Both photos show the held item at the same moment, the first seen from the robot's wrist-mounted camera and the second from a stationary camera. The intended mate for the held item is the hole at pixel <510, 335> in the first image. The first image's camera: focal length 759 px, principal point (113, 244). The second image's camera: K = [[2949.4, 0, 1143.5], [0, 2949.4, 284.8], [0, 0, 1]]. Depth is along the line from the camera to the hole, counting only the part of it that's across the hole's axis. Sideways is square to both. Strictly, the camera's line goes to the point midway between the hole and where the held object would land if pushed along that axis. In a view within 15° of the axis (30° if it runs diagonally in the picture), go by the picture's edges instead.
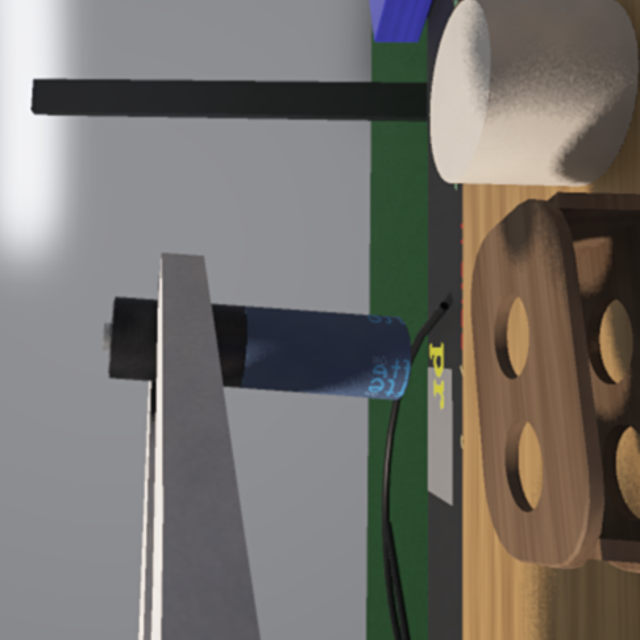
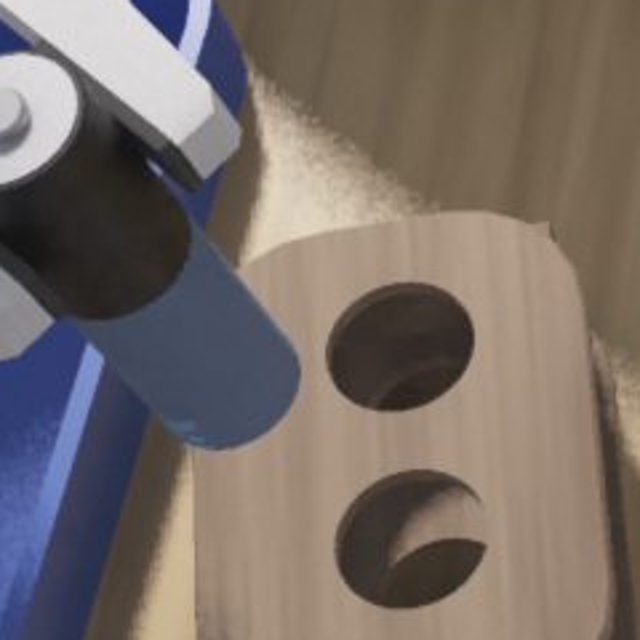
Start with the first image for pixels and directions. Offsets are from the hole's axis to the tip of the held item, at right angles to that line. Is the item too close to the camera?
Yes.
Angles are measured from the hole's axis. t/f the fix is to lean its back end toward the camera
false
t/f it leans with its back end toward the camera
true
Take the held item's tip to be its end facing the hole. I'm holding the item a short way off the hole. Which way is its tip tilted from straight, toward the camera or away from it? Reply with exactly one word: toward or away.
away
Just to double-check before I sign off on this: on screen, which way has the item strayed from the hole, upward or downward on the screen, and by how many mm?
Downward, 5.0 mm
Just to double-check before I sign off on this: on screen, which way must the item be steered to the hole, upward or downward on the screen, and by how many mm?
Upward, 5.0 mm
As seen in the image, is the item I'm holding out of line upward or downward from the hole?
downward
